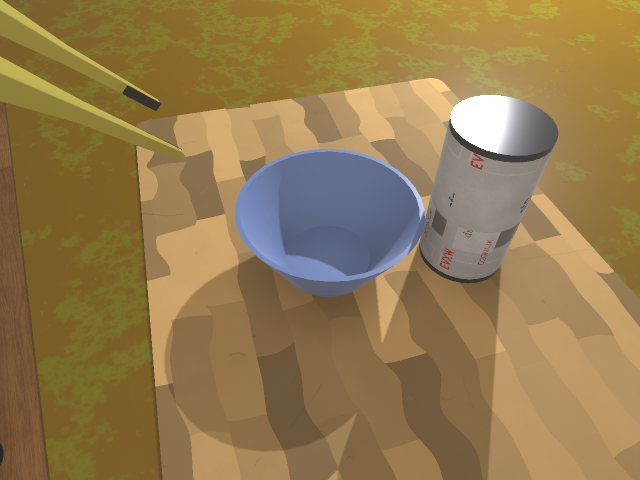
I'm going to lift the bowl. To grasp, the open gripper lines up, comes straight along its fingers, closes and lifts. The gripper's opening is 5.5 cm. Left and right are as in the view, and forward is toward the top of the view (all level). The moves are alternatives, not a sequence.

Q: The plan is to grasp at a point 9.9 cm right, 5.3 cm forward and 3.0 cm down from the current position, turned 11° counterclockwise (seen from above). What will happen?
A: The fingers miss it, and close on air.

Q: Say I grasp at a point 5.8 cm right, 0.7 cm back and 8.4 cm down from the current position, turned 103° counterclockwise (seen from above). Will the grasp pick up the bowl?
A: No
